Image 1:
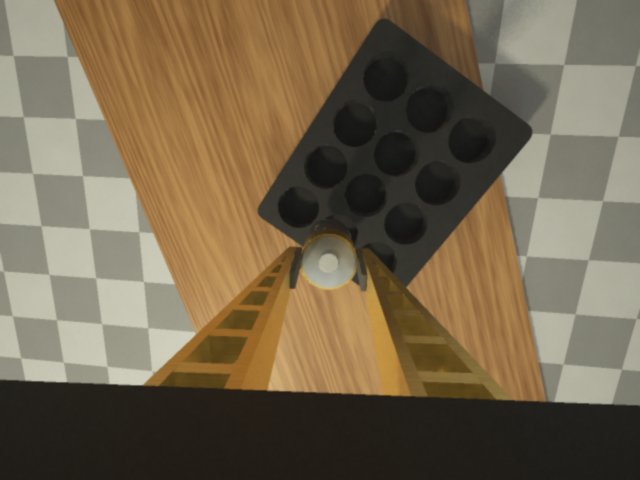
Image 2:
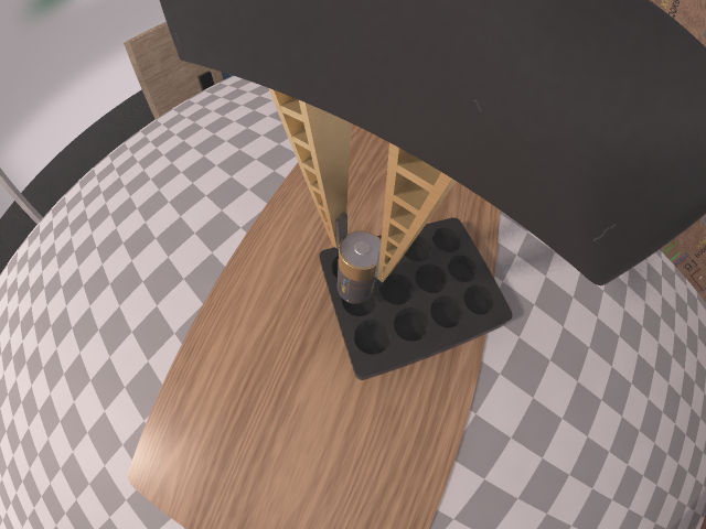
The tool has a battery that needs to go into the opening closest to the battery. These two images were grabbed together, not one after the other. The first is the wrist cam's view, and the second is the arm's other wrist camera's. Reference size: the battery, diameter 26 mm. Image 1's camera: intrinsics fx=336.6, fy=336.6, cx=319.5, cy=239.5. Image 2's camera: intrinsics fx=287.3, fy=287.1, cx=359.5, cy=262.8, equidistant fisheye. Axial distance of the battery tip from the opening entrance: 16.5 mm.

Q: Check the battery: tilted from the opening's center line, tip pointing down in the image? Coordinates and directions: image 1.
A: Yes
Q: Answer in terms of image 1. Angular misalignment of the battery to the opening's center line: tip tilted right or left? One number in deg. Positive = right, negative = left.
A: -4
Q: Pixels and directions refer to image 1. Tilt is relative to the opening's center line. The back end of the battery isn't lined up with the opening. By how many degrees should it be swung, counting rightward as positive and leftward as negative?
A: -4°
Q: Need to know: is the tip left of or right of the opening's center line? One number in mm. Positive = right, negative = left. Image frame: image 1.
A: -4.1
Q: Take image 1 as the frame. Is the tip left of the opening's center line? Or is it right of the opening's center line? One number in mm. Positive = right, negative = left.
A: -4.1
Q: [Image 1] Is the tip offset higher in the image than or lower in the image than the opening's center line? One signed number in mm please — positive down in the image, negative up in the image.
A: -0.4
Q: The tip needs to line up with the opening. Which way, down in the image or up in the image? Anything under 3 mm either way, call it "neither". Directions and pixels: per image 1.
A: neither
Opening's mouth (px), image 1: (337, 234)
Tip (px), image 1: (329, 240)
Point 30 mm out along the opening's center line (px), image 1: (335, 246)
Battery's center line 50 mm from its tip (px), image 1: (328, 262)
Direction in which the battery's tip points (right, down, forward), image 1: [0.03, -0.20, 0.98]
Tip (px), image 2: (355, 287)
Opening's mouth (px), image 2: (359, 299)
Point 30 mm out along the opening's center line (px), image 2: (359, 282)
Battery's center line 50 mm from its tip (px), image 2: (362, 248)
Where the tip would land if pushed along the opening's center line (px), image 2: (355, 296)
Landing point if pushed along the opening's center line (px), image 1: (331, 234)
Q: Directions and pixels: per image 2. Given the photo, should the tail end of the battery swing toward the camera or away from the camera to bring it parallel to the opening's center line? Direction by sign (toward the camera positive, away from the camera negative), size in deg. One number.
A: 0
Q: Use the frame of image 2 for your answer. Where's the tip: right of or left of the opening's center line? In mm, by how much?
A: Left, 3.1 mm
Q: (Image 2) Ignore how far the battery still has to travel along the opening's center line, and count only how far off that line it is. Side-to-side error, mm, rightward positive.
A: -3.1 mm
